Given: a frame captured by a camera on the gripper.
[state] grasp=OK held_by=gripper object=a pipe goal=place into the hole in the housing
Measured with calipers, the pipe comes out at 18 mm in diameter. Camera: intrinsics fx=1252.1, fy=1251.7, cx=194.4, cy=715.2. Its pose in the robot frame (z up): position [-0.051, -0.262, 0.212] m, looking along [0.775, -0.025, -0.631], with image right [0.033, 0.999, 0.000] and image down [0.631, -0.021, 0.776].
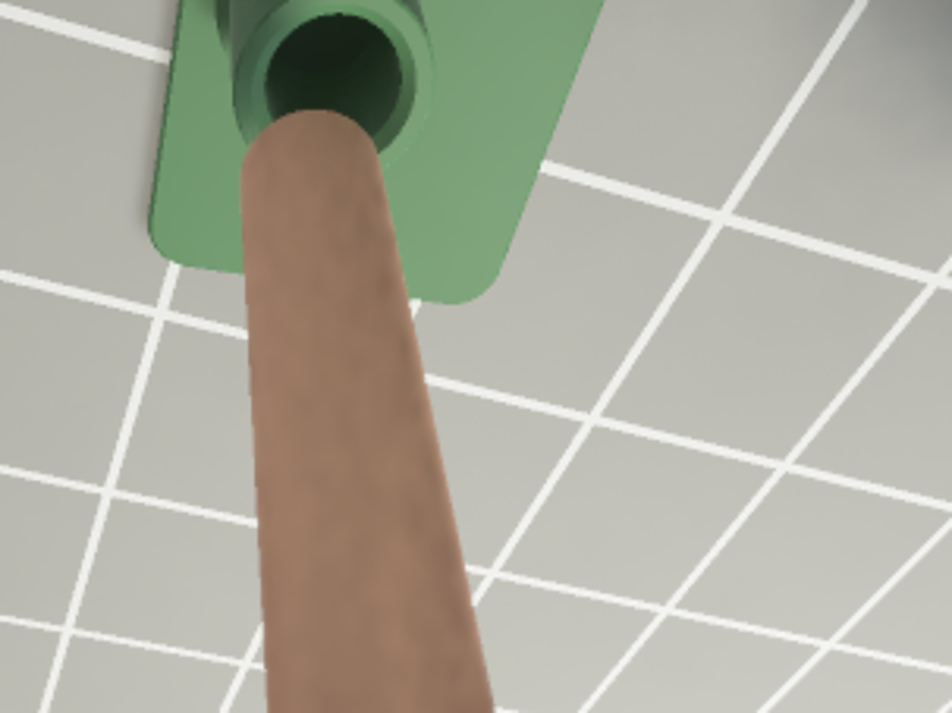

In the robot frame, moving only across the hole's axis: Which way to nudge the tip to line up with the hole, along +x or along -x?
-x
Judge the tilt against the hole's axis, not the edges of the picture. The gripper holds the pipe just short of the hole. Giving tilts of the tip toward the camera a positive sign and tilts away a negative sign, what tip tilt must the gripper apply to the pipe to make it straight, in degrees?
+2°
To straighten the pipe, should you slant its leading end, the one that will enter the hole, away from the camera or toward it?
toward
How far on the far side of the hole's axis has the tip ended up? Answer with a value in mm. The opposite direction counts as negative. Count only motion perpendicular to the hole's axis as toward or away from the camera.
+3.9
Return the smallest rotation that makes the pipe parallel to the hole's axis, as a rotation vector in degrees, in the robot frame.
[0, 2, 0]
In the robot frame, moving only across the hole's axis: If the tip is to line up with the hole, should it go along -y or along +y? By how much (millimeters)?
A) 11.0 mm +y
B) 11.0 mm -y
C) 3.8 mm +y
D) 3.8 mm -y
C
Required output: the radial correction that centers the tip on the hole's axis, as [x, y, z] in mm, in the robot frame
[-4.6, 3.8, 0.0]
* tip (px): (310, 181)
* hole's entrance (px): (333, 92)
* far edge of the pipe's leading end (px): (319, 245)
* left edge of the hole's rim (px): (265, 106)
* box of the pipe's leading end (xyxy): [239, 109, 380, 247]
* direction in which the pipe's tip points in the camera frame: [0.00, -0.76, 0.66]
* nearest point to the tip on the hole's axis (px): (341, 144)
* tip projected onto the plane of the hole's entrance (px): (303, 128)
